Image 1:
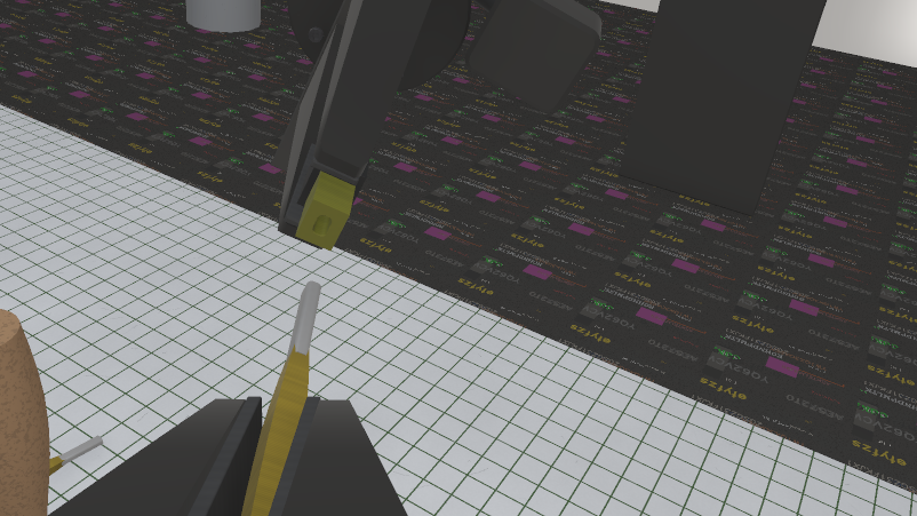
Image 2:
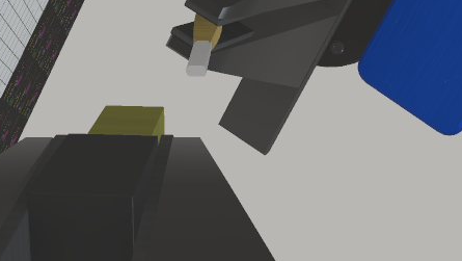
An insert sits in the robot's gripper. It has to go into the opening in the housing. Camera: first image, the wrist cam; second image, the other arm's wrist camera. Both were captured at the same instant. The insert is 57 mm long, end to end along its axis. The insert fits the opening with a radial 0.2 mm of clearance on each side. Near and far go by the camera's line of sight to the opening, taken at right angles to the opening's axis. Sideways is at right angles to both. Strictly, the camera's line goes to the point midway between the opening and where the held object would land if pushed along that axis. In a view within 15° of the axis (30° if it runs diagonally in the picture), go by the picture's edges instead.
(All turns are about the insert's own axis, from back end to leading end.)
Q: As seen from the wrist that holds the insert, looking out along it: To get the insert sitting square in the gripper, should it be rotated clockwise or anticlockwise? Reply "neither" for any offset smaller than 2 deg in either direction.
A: anticlockwise

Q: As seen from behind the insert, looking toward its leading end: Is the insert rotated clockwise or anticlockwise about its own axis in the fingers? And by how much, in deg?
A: 26 deg clockwise
